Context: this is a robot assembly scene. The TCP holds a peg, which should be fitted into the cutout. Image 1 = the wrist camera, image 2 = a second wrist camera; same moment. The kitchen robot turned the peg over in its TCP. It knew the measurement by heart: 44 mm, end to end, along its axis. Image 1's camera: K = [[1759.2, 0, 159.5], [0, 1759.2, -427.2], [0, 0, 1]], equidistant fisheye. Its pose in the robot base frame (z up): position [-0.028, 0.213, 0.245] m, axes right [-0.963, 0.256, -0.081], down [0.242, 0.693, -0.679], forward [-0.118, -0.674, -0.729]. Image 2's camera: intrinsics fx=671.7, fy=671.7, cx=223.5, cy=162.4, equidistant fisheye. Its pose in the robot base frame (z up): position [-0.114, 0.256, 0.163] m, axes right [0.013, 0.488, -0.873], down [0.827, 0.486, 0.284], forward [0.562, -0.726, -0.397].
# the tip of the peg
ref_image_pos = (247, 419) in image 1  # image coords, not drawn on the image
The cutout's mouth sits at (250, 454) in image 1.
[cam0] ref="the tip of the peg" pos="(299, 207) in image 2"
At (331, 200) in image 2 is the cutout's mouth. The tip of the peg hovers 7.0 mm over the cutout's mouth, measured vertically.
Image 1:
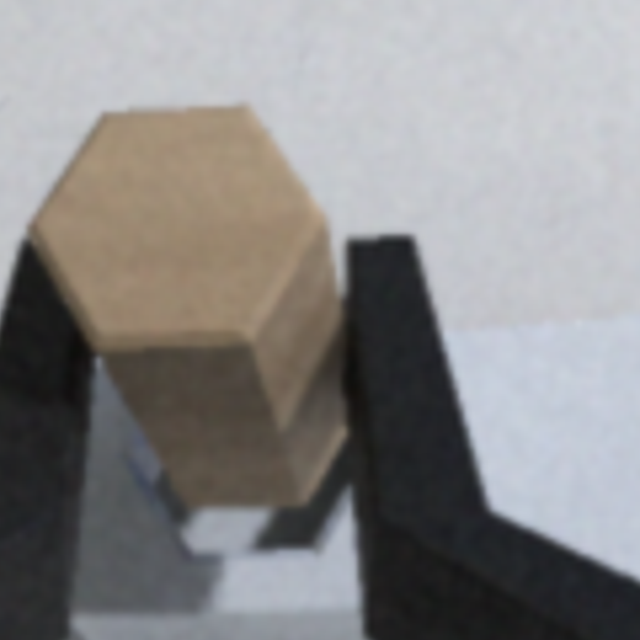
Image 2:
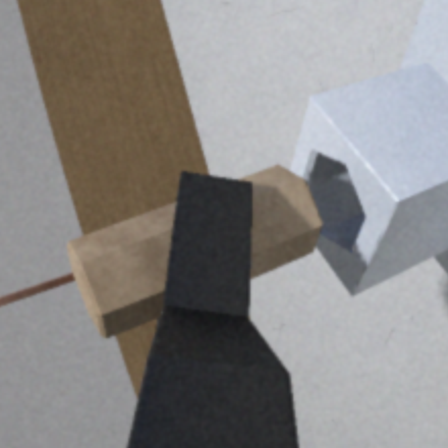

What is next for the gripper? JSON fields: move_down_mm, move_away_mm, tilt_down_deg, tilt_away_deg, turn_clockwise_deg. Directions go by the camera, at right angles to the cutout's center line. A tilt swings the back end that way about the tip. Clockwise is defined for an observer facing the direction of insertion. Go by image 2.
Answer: {"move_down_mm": 1.1, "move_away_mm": -0.7, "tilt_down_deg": -1, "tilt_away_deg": -4, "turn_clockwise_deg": -1}
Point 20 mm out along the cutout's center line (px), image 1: (240, 391)
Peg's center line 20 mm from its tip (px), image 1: (219, 345)
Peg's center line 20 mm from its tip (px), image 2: (206, 243)
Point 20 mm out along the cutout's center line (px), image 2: (244, 234)
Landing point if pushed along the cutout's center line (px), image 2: (327, 196)
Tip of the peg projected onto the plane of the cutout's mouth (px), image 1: (250, 440)
